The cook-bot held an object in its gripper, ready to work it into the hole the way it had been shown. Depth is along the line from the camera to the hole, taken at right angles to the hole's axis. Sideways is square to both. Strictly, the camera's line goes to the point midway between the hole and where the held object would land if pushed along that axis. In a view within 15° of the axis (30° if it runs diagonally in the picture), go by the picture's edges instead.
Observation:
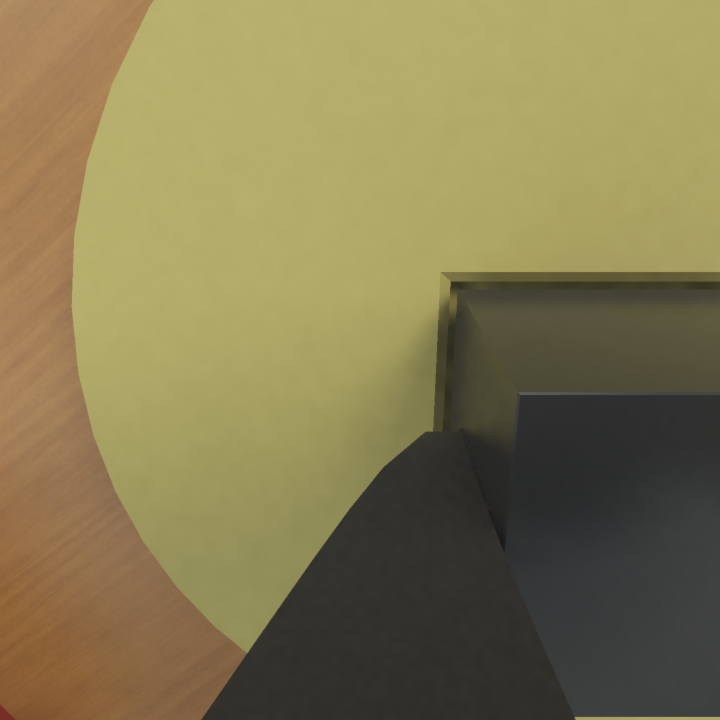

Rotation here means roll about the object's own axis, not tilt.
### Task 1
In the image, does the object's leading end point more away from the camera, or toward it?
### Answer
Away
